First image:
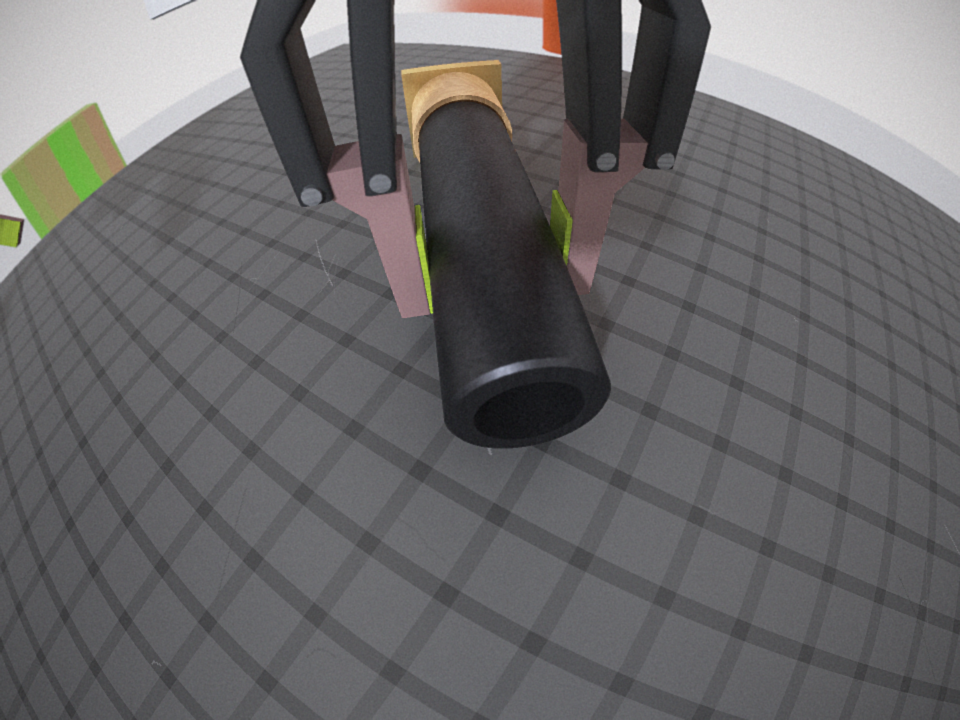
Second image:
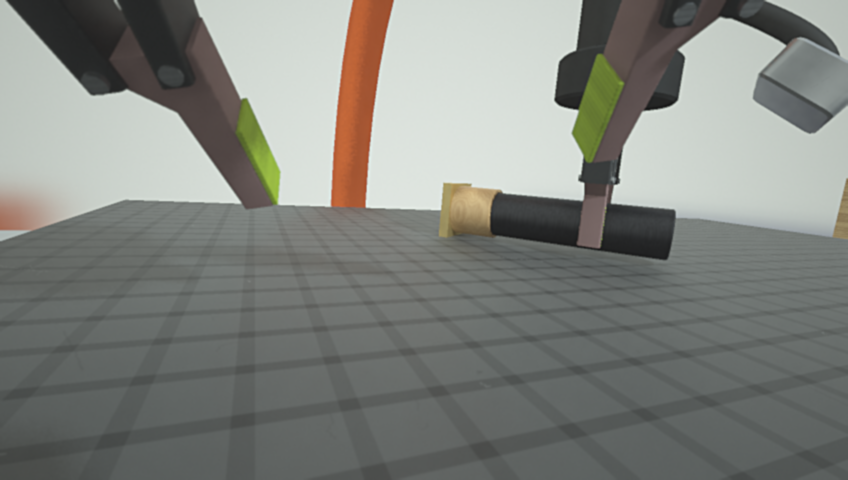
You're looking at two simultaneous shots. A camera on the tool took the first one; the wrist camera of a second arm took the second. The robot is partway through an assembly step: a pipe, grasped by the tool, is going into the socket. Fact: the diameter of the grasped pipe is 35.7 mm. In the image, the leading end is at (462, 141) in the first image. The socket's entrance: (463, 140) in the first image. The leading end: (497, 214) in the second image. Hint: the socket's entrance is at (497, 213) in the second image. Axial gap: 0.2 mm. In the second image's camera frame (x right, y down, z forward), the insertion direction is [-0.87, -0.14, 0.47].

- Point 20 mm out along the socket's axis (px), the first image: (469, 162)
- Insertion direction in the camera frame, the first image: [-0.14, -0.80, 0.58]
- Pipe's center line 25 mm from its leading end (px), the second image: (527, 217)
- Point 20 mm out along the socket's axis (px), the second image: (520, 216)
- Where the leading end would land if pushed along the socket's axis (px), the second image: (496, 214)
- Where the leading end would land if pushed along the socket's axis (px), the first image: (462, 140)
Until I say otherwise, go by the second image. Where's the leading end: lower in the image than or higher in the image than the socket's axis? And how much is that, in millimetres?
0.3 mm lower
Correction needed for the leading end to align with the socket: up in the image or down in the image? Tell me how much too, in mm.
0.3 mm up
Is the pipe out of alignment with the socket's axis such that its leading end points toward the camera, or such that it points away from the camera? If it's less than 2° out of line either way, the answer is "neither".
neither
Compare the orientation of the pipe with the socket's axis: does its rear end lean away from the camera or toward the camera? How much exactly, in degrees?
0°
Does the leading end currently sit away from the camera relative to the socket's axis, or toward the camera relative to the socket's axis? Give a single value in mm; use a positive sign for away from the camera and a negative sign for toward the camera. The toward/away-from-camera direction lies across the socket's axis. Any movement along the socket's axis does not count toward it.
-0.2
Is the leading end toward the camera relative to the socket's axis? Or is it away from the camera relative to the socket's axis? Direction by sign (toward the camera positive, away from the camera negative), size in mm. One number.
0.2
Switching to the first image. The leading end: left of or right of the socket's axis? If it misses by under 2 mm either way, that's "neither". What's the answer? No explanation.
neither
